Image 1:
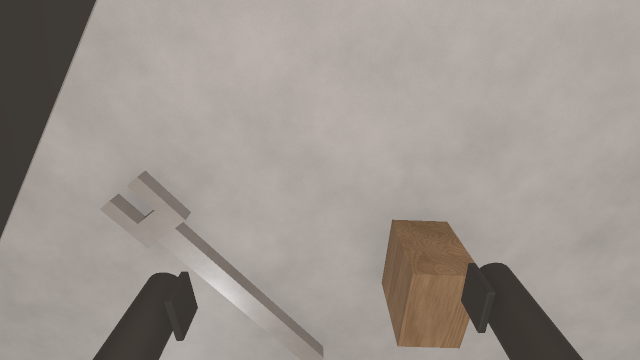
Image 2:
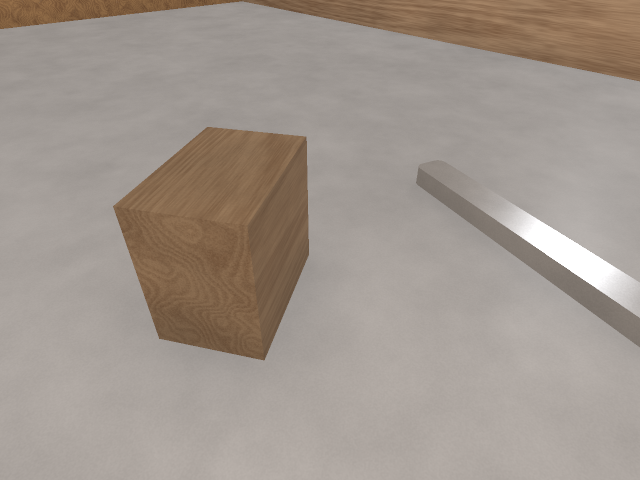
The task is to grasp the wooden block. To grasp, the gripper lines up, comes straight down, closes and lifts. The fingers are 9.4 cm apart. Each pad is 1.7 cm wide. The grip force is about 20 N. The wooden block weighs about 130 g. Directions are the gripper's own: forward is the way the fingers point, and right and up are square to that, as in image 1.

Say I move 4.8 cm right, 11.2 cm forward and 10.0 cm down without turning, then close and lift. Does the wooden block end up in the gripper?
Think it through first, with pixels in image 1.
Open fingertips: [328, 278] and [446, 275]
Their height above the table: 2.8 cm
Way in: a finger hits the wooden block at [466, 313].
Answer: No.
